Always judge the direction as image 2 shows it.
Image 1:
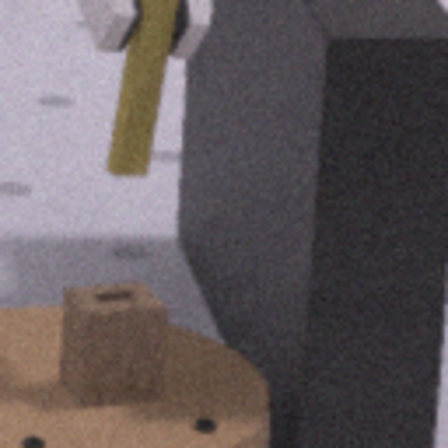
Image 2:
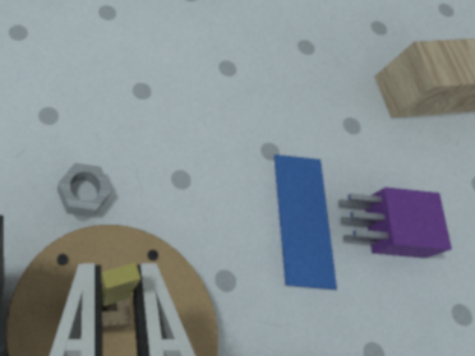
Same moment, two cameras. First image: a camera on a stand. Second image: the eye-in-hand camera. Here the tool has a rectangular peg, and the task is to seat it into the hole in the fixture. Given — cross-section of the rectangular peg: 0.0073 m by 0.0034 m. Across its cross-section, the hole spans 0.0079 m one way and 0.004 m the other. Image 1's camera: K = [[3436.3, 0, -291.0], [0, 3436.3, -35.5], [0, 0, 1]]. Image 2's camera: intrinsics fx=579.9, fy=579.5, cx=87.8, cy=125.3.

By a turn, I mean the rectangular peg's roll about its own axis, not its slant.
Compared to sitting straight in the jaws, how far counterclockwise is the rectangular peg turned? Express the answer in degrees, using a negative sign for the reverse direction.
+16
